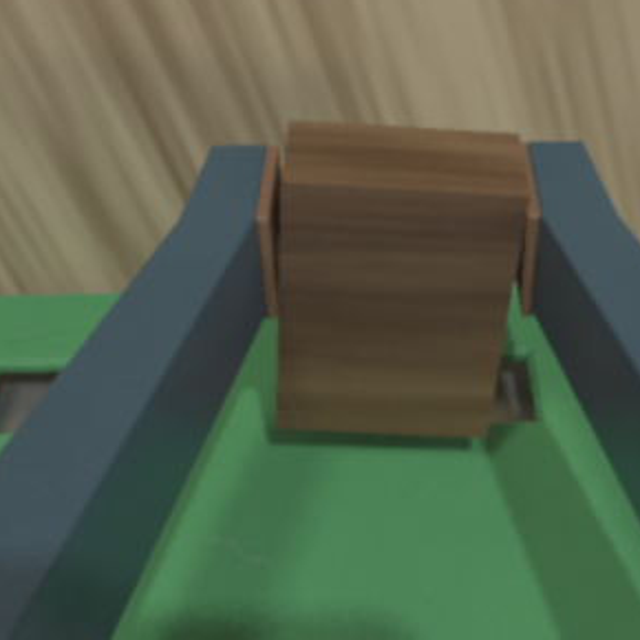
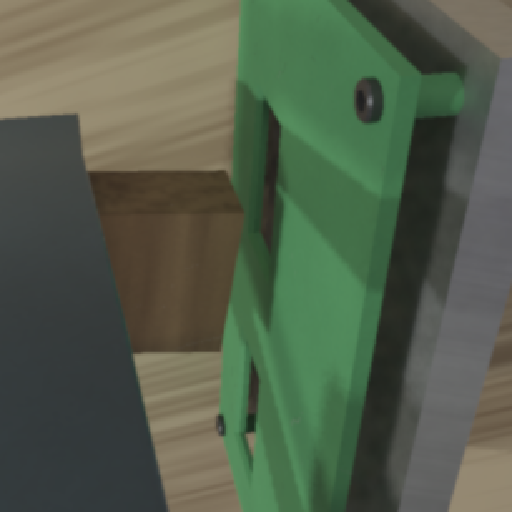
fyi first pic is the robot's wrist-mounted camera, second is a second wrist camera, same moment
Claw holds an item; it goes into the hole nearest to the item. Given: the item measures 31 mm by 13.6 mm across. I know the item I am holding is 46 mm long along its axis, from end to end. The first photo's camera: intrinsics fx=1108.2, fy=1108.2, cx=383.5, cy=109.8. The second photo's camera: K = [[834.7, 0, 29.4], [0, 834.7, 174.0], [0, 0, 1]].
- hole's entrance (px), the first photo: (435, 385)
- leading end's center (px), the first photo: (381, 397)
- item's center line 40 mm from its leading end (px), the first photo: (401, 190)
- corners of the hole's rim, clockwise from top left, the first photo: (339, 354), (526, 350), (538, 417), (337, 421)
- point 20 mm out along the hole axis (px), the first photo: (436, 294)
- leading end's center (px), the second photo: (223, 262)
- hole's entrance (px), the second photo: (262, 185)
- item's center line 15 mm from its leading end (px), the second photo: (140, 263)
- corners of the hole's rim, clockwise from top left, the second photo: (258, 90), (279, 127), (267, 277), (248, 232)
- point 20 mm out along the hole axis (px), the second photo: (155, 193)
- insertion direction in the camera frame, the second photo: [1.00, -0.07, -0.03]
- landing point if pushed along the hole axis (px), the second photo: (274, 258)
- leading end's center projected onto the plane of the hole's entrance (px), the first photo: (382, 438)

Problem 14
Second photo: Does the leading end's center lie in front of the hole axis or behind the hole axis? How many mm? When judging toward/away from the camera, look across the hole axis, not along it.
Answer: in front, 3.7 mm

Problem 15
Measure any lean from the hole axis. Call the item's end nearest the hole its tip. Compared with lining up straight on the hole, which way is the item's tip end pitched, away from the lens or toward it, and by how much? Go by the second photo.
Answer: Away from the lens, 4°

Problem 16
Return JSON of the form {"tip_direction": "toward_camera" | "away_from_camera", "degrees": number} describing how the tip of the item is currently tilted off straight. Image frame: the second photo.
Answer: {"tip_direction": "away_from_camera", "degrees": 4}

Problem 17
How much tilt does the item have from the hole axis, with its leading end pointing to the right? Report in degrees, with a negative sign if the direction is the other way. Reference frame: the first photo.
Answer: -5

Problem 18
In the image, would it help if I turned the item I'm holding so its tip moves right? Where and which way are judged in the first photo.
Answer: Yes
